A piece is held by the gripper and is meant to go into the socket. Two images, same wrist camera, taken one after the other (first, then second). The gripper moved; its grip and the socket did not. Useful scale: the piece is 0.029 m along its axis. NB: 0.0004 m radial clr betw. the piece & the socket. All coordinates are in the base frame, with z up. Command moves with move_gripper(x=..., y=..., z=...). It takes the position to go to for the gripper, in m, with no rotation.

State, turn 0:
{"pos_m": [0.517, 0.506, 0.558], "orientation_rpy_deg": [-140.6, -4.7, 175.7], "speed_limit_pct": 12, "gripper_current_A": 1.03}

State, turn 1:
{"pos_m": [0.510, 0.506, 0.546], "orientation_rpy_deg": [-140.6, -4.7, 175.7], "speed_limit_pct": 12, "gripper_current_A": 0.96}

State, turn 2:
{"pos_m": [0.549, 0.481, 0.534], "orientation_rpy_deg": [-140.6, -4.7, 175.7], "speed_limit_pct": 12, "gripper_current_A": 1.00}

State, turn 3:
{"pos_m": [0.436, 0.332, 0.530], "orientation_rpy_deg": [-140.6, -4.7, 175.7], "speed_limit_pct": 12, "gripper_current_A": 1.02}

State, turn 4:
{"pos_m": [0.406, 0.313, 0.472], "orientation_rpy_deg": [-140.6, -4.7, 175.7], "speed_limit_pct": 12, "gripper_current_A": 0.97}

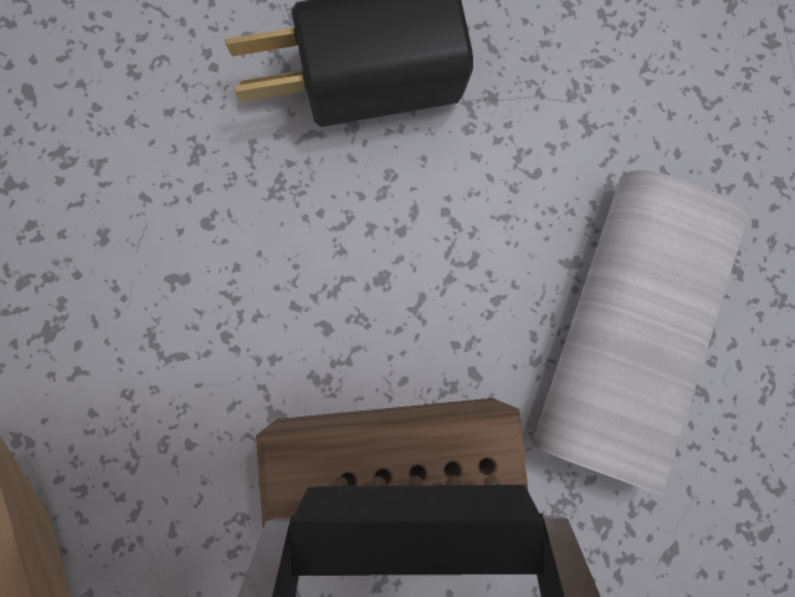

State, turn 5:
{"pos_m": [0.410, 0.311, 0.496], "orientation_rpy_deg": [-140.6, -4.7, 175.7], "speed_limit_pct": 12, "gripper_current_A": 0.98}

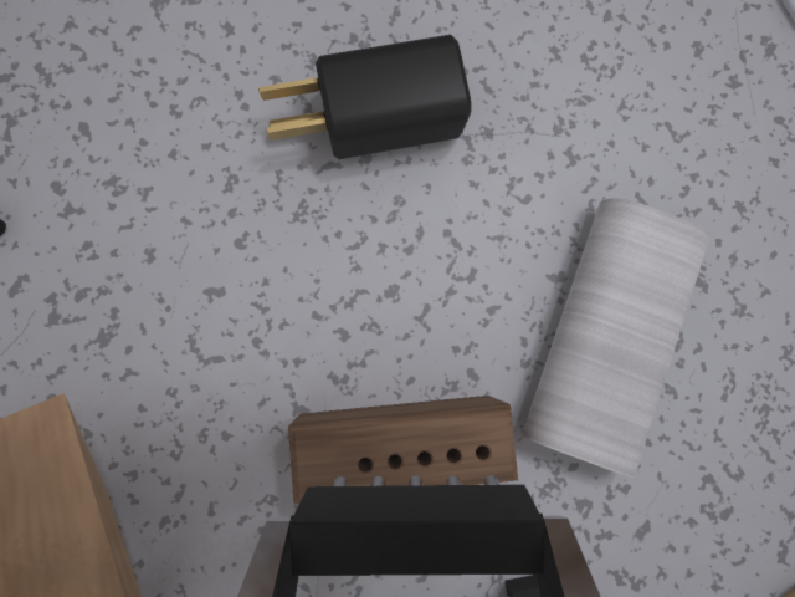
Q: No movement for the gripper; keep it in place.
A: move_gripper(x=0.410, y=0.311, z=0.496)
